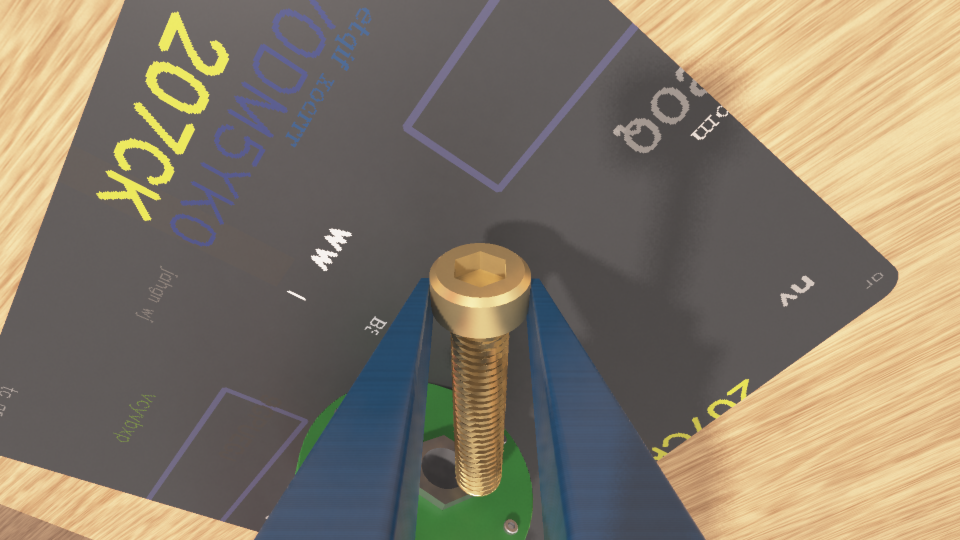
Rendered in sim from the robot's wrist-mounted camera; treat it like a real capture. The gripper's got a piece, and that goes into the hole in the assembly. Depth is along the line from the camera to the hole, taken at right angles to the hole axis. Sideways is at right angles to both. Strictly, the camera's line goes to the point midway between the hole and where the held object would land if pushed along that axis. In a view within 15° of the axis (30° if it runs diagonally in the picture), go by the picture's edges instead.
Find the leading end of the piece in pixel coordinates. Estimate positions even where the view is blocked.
(478, 476)

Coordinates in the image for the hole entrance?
(444, 467)

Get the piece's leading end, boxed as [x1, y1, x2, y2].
[457, 457, 499, 495]

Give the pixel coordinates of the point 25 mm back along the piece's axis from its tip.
(479, 441)

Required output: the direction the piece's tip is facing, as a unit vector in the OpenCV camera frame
[-0.01, 0.79, 0.61]

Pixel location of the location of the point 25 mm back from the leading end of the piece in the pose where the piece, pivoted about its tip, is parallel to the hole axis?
(498, 439)

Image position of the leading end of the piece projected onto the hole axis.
(447, 461)

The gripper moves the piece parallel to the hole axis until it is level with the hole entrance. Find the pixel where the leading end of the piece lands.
(475, 482)

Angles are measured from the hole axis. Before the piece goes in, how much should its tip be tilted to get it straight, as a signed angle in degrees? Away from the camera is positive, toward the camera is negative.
-10.6°

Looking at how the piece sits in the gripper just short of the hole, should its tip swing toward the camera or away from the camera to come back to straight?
Its tip should swing 10.6° toward the camera.
